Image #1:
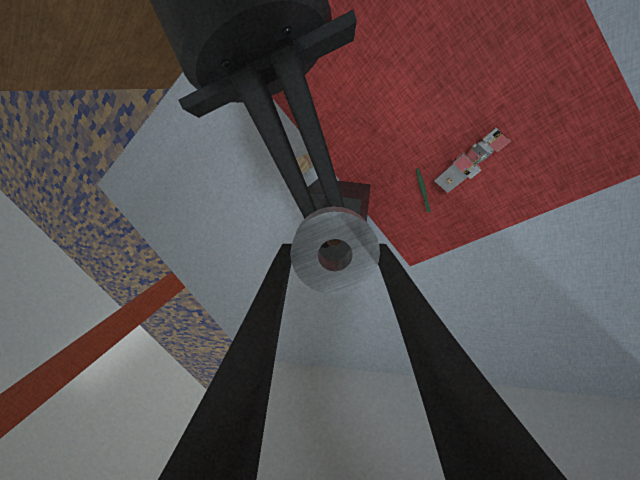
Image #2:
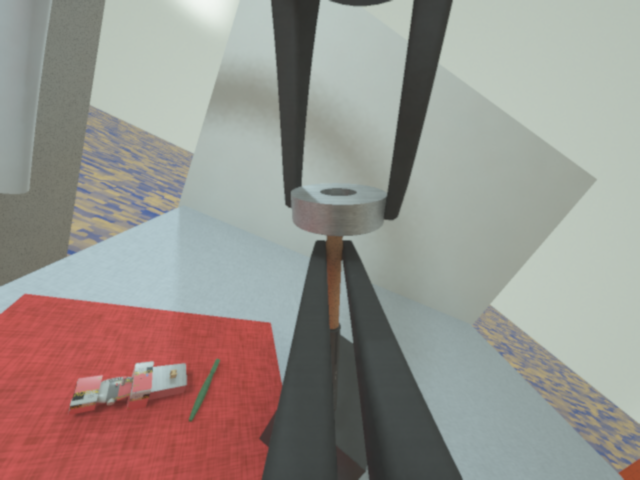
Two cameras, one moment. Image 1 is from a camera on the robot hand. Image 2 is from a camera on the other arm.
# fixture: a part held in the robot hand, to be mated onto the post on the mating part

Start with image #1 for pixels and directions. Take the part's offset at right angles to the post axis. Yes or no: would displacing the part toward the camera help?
Yes

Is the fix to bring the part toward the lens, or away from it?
Toward the lens, 2.7 mm.

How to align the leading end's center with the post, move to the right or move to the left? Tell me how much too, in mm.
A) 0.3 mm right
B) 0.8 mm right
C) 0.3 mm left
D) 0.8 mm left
B

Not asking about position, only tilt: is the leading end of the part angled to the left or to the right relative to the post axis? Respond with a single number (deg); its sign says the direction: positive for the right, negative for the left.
0
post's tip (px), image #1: (334, 240)
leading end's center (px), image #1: (333, 246)
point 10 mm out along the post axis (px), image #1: (335, 246)
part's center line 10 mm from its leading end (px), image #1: (334, 252)
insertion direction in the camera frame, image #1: [0.00, -0.32, 0.95]
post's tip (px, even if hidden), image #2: (334, 225)
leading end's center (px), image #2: (337, 218)
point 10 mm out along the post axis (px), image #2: (335, 206)
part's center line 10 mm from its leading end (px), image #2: (338, 199)
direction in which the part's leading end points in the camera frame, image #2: [0.00, 0.91, 0.41]
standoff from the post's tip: 2.7 mm
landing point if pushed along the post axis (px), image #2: (337, 223)
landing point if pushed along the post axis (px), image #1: (333, 244)
